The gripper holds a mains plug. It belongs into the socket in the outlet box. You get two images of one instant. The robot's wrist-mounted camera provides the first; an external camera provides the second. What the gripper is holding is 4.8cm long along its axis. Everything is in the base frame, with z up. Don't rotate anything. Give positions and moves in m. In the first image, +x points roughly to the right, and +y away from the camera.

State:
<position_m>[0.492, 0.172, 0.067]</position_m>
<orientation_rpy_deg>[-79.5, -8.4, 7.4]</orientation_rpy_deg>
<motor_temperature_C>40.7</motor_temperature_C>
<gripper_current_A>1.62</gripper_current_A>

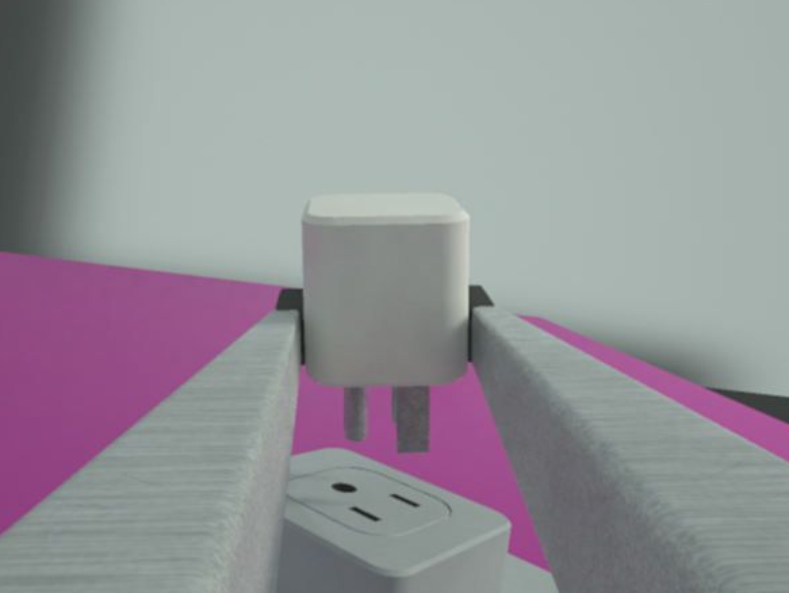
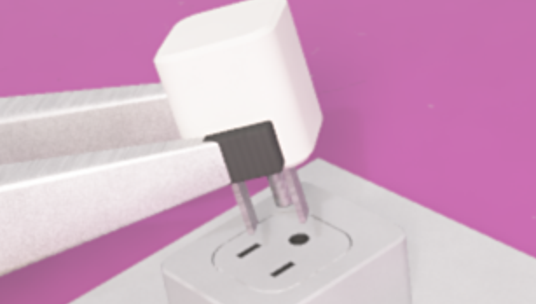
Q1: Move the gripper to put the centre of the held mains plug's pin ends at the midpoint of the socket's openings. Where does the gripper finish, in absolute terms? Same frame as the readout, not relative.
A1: [0.490, 0.169, 0.055]
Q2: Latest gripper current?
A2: 1.62 A
